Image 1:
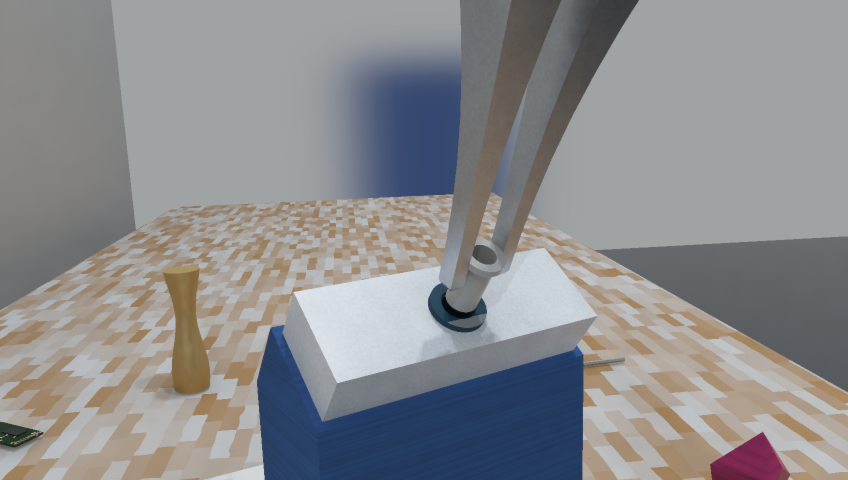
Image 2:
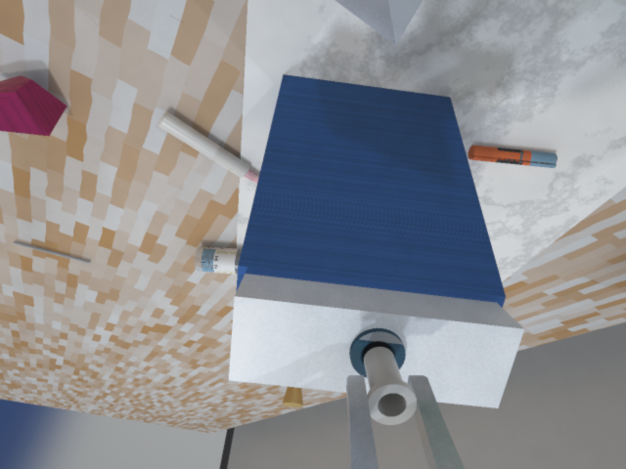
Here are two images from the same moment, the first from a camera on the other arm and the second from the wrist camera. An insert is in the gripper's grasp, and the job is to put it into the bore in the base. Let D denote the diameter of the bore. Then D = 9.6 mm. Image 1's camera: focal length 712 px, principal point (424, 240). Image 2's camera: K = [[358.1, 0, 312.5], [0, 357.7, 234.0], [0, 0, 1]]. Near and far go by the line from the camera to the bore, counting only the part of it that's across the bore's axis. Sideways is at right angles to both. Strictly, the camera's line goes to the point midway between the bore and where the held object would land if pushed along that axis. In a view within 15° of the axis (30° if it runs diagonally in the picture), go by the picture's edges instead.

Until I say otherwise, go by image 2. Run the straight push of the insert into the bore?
Yes. It's lined up and straight, so guide it straight in.
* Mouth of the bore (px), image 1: (458, 304)
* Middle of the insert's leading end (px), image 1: (461, 299)
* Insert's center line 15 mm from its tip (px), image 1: (479, 263)
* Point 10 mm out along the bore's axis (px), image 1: (470, 280)
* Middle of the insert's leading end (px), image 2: (379, 360)
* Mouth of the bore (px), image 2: (377, 356)
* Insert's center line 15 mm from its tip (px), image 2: (389, 395)
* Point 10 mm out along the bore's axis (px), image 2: (384, 377)
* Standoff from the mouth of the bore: 2.1 mm
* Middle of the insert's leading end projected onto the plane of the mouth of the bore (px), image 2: (377, 355)
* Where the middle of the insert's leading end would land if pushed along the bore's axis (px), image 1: (458, 304)
